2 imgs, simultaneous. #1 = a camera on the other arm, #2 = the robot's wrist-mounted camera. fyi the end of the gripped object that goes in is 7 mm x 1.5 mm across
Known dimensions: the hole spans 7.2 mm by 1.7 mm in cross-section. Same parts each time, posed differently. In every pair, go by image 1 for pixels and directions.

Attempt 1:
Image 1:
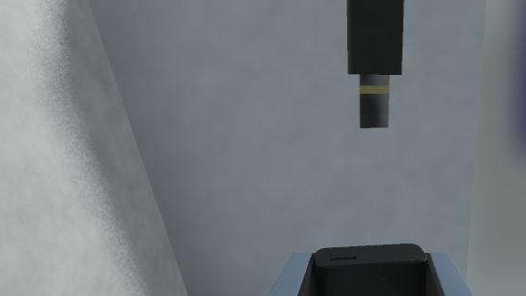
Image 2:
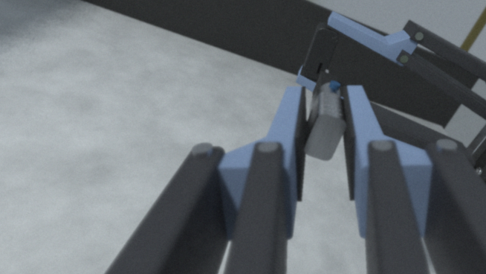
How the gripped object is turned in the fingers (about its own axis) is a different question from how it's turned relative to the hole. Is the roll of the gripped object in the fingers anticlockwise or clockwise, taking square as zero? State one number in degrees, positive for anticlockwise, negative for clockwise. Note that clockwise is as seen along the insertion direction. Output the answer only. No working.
-22
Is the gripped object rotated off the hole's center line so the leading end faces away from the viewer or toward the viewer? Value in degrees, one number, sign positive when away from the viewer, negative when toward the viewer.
0
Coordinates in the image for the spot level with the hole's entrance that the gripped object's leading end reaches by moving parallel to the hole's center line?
(372, 256)

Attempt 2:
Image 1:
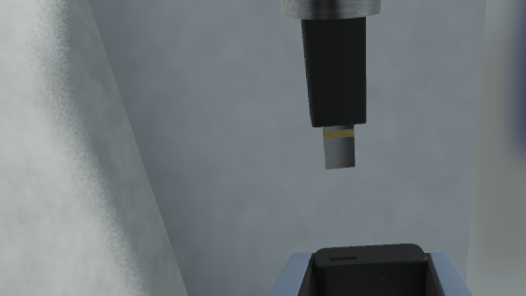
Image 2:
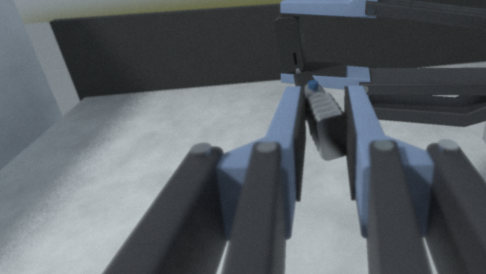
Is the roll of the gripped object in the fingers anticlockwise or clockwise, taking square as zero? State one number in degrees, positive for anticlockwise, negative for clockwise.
+8
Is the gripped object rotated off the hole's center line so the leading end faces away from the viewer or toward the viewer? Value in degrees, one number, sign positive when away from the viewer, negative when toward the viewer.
+17
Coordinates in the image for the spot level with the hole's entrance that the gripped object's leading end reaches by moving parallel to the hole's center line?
(342, 265)

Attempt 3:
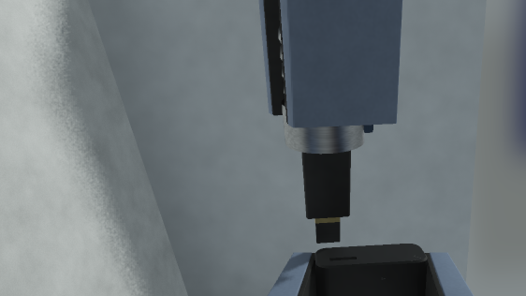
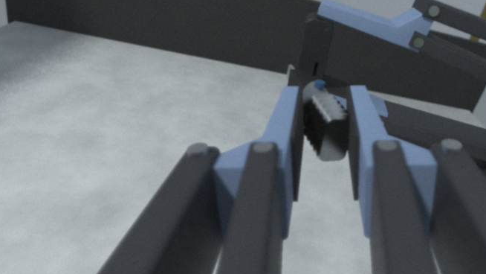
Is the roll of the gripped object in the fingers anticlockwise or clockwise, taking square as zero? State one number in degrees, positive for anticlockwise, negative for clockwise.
-13
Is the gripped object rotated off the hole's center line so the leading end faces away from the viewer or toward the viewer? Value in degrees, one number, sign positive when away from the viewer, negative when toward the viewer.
+21
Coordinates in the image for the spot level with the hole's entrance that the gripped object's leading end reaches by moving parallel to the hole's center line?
(328, 242)

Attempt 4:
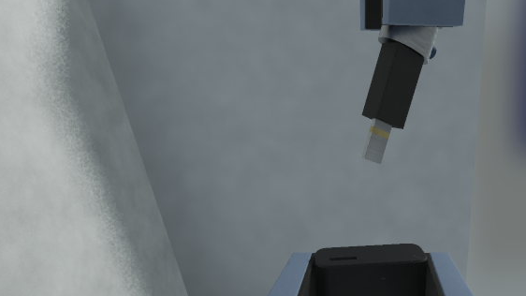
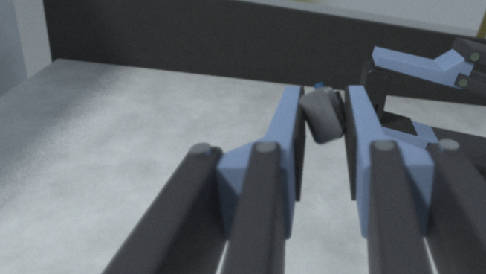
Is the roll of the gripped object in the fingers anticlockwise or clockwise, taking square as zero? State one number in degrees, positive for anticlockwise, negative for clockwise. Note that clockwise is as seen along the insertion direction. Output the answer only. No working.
+22
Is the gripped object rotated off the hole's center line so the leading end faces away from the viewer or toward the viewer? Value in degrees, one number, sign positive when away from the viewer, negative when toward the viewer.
-13
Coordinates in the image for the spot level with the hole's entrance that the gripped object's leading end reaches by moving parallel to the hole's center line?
(370, 226)
